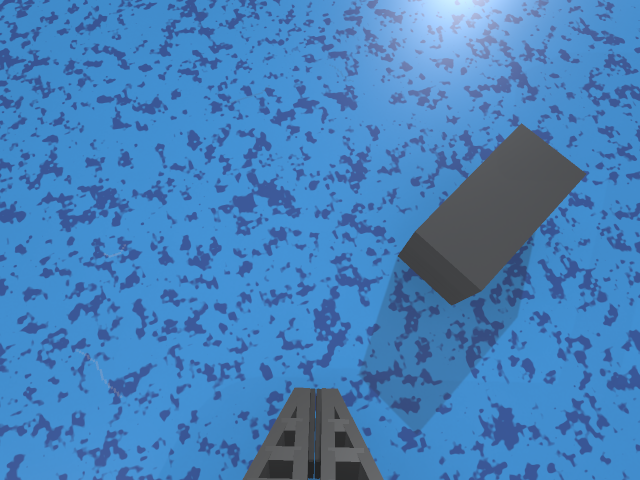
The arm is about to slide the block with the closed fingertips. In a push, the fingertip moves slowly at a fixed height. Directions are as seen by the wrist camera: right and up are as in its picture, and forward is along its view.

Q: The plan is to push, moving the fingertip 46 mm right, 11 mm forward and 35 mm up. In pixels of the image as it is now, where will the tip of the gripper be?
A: [461, 273]

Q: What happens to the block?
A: It slides, and turns counterclockwise by about 15° (seen from above).
